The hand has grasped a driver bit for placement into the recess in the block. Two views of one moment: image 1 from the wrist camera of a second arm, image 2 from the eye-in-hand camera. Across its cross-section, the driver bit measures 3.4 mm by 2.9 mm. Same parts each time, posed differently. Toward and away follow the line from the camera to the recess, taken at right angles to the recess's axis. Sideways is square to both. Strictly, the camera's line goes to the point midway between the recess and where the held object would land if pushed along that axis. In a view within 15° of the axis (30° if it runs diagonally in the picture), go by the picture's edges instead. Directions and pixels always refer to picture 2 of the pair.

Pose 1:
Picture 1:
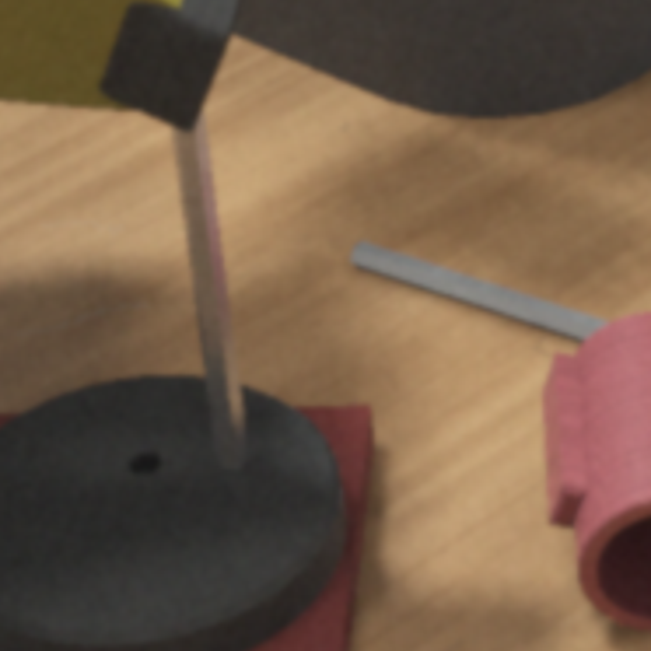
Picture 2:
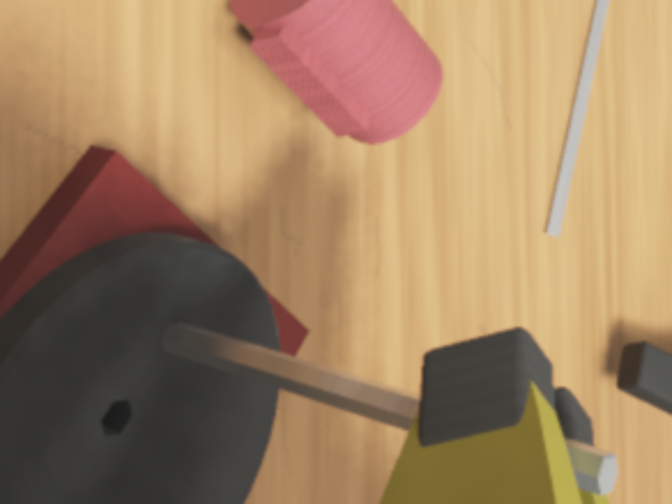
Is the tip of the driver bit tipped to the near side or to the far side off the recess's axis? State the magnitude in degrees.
far side, 1.3°

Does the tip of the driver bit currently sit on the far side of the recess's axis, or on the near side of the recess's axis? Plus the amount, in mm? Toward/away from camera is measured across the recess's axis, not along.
far side, 1.7 mm
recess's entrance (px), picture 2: [116, 417]
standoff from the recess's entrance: 0.2 mm

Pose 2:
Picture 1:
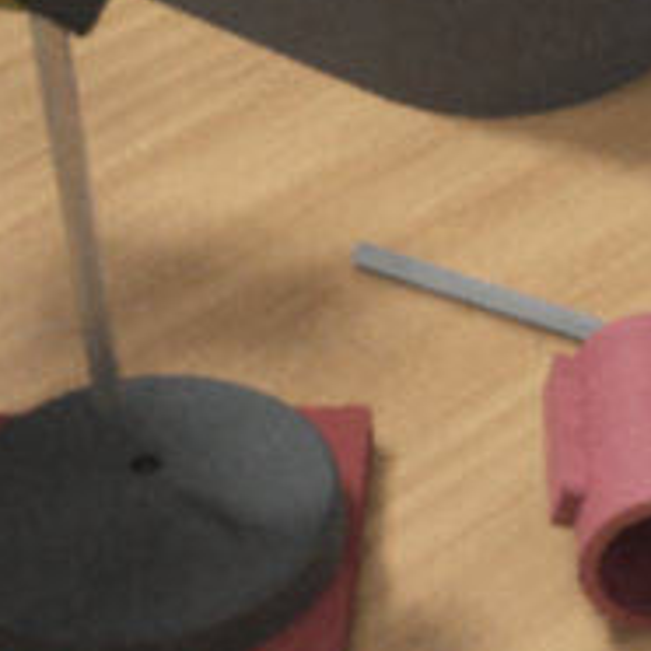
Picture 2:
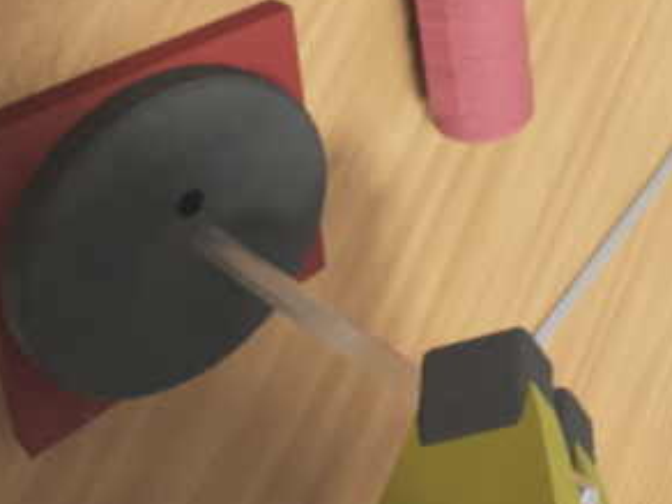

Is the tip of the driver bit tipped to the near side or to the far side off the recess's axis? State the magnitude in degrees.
0.0°

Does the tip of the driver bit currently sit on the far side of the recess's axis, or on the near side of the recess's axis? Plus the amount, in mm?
near side, 1.2 mm
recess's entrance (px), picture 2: [190, 203]
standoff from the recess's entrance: 7.5 mm

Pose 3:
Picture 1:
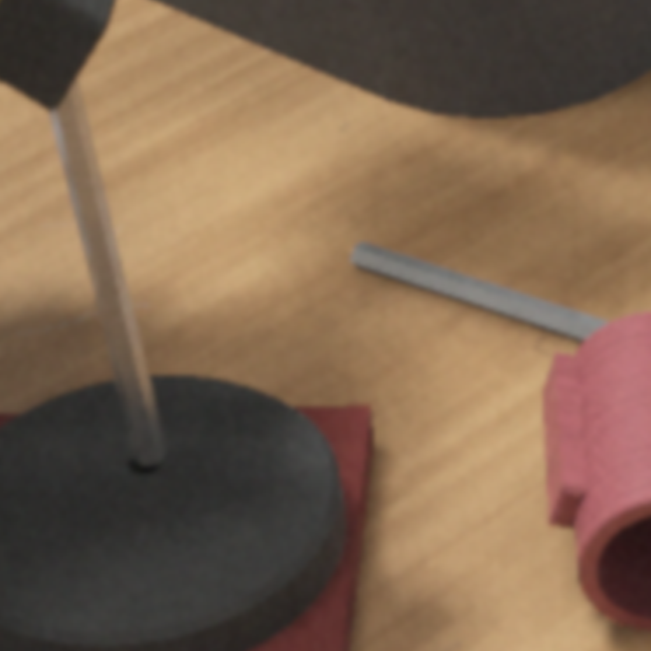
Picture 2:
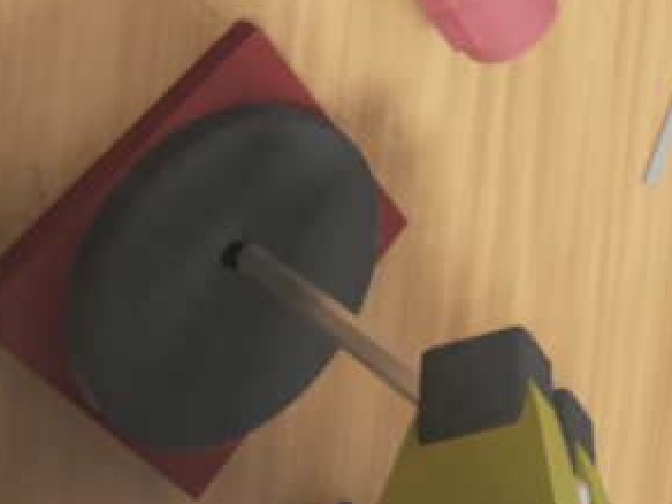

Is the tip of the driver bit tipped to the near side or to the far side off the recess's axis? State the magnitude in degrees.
far side, 4.1°

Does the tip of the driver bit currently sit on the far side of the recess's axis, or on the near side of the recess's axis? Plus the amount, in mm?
far side, 0.9 mm
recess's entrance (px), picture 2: [233, 255]
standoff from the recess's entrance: 1.3 mm
